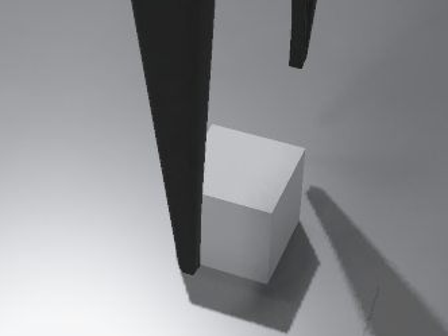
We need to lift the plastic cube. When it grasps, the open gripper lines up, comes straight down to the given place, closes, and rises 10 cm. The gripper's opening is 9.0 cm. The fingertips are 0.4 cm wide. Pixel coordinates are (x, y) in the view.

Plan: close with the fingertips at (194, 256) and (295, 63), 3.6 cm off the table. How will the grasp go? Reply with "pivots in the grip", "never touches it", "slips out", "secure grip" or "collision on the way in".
never touches it
